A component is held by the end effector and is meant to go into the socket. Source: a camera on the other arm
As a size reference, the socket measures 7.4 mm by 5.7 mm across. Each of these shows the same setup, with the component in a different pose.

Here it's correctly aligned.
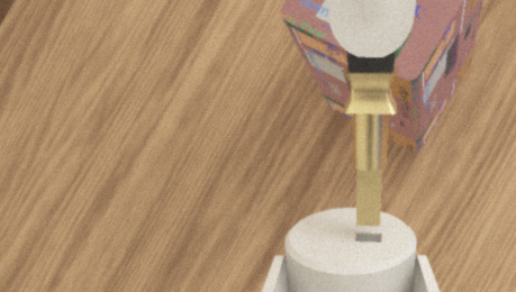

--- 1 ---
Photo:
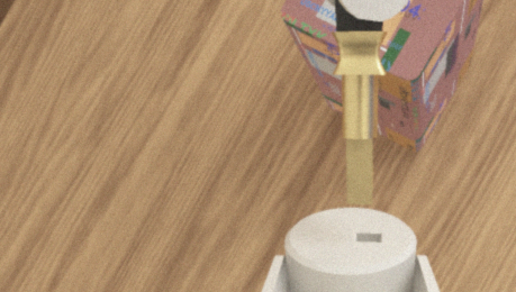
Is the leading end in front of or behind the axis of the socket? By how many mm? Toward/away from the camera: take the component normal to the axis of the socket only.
in front, 4.0 mm

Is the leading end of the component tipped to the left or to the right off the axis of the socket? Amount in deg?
0 degrees
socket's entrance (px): (368, 236)
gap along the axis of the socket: 13.3 mm

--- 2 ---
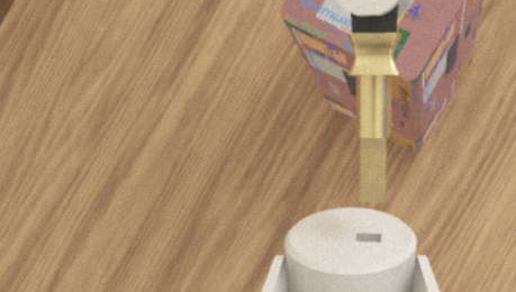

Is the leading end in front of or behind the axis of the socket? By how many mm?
in front, 1.7 mm

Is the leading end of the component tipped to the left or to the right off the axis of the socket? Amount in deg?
right, 1 degree
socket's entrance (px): (368, 236)
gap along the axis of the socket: 12.7 mm

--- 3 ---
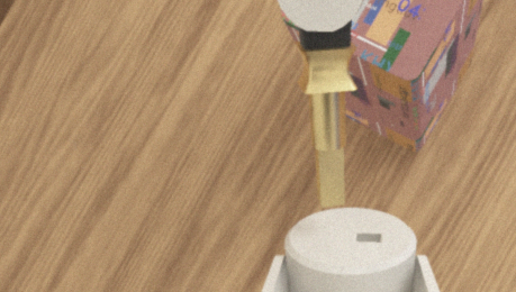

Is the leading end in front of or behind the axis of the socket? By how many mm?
behind, 1.0 mm

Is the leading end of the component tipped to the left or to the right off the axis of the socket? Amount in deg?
0 degrees
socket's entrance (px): (368, 236)
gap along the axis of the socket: 10.9 mm

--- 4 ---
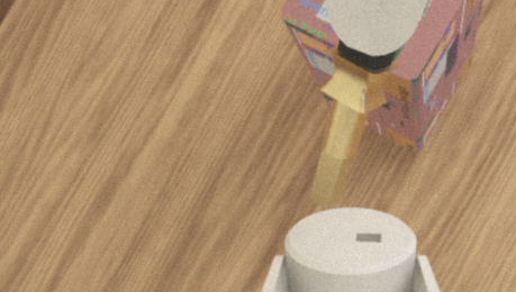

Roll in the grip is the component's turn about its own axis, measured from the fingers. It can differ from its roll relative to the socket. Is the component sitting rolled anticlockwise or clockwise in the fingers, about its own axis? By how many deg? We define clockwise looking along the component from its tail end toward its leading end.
clockwise, 18 degrees

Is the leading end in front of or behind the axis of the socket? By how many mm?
behind, 0.6 mm

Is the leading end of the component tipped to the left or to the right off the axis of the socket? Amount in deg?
left, 15 degrees
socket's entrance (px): (368, 236)
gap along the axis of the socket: 11.5 mm
